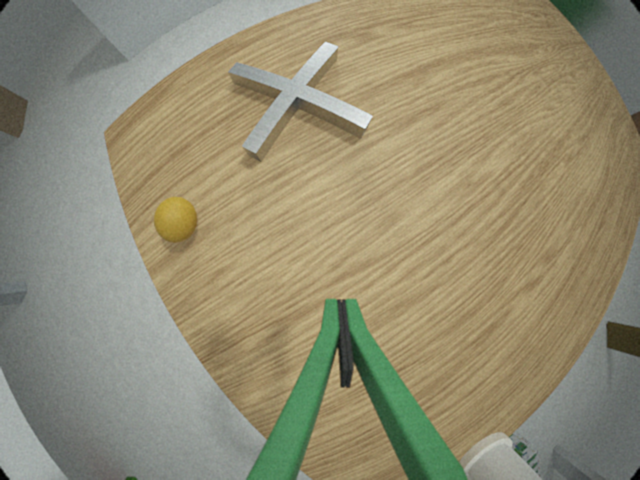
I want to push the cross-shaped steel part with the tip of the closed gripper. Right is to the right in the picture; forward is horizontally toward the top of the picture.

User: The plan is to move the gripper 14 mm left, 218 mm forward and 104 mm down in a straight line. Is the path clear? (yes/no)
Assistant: no
